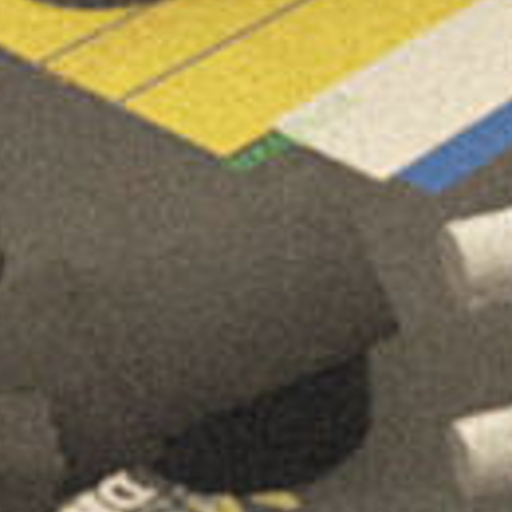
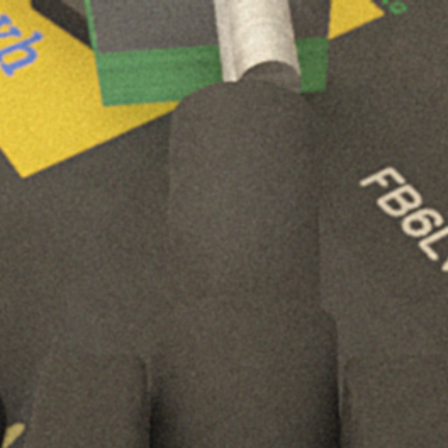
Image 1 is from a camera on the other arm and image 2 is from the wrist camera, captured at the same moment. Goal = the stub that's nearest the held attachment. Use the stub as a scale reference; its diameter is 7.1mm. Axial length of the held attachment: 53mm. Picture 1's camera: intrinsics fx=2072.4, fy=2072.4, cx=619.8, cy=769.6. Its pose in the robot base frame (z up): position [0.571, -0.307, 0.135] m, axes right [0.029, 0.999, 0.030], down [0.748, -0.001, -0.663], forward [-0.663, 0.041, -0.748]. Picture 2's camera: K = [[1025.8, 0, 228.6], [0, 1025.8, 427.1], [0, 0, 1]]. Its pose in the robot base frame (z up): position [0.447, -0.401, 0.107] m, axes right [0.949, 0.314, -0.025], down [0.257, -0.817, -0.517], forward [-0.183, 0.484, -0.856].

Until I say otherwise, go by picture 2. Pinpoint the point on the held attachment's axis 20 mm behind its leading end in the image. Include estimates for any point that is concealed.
[244, 298]

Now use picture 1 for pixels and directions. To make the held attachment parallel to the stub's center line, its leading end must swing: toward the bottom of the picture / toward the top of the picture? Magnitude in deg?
10° down

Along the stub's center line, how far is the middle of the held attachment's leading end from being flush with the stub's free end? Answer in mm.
7 mm

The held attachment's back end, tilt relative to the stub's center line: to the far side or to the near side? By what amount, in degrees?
13° to the far side

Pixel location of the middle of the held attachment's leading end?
[365, 247]

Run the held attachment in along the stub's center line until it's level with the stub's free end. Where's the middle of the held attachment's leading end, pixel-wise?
[440, 230]

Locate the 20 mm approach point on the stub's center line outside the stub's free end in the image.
[229, 320]

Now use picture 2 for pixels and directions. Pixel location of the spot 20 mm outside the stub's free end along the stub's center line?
[289, 223]

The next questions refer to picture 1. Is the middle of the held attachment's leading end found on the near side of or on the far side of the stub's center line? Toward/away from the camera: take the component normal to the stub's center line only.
Far side

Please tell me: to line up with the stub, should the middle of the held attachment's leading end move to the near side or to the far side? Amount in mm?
2 mm to the near side

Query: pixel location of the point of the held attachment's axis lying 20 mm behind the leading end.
[149, 341]

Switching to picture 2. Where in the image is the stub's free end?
[269, 86]

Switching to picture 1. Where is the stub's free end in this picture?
[455, 267]

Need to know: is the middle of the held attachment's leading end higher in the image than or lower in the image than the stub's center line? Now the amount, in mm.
3 mm higher

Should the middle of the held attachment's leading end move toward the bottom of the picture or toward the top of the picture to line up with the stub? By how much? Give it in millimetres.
3 mm down

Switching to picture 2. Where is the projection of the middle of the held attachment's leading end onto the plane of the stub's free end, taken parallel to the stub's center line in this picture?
[238, 77]

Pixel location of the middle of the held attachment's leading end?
[243, 121]
